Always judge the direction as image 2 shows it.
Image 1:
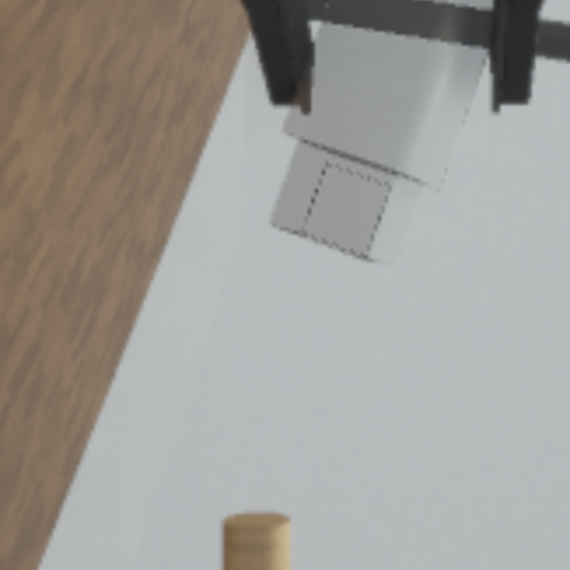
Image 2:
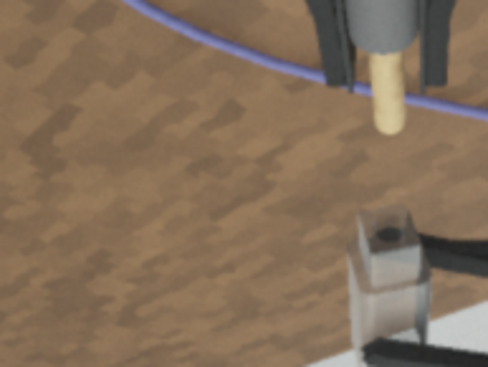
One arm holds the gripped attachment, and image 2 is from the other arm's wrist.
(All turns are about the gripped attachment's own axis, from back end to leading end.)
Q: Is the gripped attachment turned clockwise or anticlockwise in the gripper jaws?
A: anticlockwise
